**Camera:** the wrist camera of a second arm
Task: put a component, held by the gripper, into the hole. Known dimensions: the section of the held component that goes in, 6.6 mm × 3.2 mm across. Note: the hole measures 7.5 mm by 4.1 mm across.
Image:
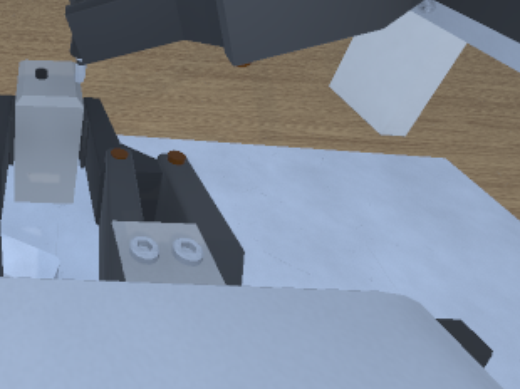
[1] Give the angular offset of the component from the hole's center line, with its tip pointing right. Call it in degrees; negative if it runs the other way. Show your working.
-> Tip at (79, 78)
10 mm back along its center line: (82, 52)
If it were straight, that would be at (82, 53)
The difference has a component of 0.0 px left
At about 2.97 px/mm, that's 0.0 / 2.97 = 0.0 mm
Its rear end leans asin(0.0 / 10) = 0° that way
So: 0

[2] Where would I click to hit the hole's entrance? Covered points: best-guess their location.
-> (41, 73)

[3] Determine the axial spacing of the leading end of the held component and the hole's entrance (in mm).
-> 0.2 mm

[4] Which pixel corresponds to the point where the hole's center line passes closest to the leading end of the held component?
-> (41, 73)

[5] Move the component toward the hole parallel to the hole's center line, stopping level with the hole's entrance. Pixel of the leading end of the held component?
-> (79, 78)
